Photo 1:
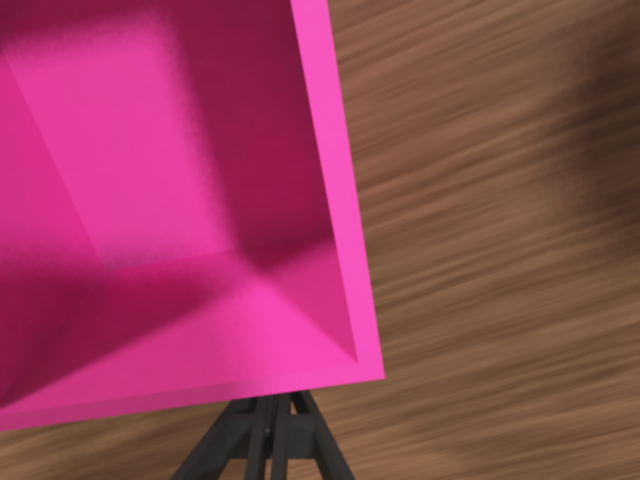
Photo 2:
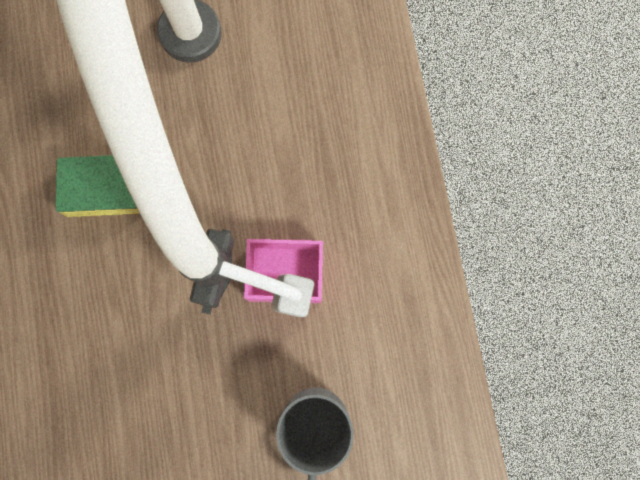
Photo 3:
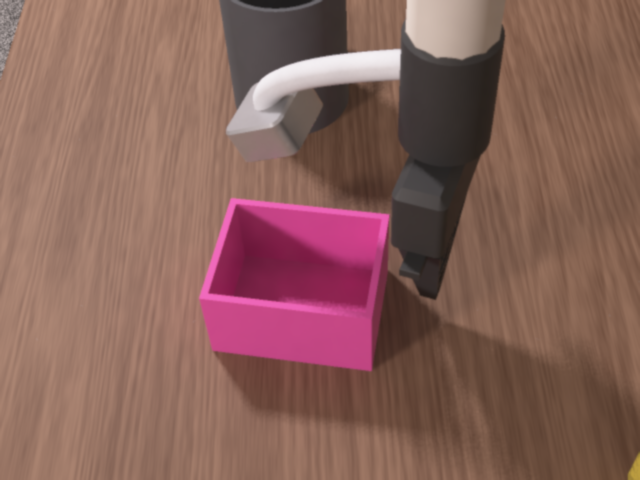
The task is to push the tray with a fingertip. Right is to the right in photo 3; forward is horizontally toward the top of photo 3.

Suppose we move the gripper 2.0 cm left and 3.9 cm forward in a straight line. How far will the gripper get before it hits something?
About 3.1 cm
